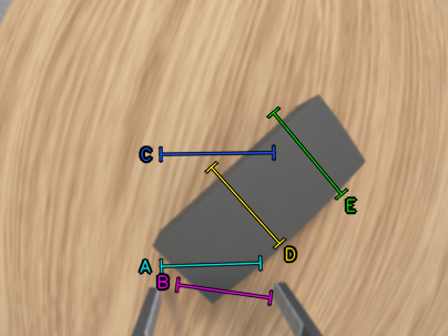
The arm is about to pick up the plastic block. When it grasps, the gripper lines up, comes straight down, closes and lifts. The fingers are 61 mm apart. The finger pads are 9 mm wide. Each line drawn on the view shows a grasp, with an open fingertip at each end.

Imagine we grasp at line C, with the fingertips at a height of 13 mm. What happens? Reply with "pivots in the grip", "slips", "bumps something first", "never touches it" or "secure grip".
bumps something first
